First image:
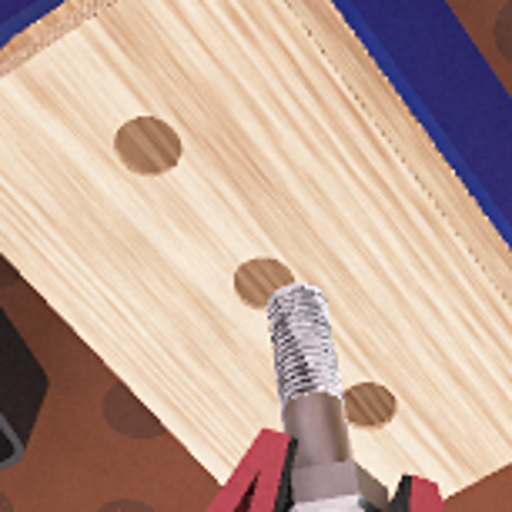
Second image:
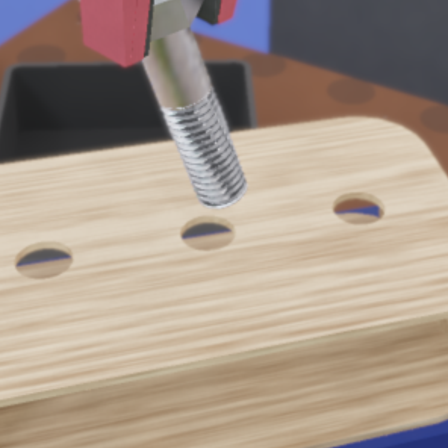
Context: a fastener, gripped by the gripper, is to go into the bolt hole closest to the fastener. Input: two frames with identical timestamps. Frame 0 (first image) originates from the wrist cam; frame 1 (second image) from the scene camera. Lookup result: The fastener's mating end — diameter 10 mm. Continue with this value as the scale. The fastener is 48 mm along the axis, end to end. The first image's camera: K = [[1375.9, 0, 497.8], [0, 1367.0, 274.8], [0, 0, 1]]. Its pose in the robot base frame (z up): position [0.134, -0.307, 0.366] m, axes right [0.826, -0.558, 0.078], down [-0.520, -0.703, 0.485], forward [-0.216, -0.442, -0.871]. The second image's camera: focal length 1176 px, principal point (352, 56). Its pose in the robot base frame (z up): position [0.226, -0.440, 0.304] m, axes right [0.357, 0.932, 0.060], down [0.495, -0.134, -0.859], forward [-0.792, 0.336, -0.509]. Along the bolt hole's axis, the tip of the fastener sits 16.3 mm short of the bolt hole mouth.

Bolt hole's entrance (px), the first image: (264, 284)
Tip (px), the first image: (296, 303)
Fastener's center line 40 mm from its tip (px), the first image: (325, 494)
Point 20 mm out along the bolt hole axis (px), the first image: (255, 344)
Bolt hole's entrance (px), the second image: (208, 232)
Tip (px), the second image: (223, 192)
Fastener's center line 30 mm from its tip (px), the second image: (174, 65)
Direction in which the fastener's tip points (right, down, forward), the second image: [0.22, 0.80, 0.56]
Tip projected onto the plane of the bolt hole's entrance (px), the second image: (222, 259)
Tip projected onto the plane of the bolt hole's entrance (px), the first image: (301, 256)
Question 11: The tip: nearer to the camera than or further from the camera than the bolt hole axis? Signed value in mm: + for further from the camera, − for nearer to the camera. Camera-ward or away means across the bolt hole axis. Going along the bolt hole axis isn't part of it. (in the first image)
-6.5
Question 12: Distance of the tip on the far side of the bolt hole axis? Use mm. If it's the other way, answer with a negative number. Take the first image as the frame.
-6.5
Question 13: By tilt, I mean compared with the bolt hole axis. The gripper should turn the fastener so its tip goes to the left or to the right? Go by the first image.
So the tip goes to the right.
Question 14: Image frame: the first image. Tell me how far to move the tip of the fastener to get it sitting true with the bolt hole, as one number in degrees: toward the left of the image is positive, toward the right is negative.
-10°
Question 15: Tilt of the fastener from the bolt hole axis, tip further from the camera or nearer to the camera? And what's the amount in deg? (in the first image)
Nearer, 13°
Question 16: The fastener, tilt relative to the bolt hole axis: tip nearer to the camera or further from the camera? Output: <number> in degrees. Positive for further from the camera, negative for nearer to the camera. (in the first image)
-13
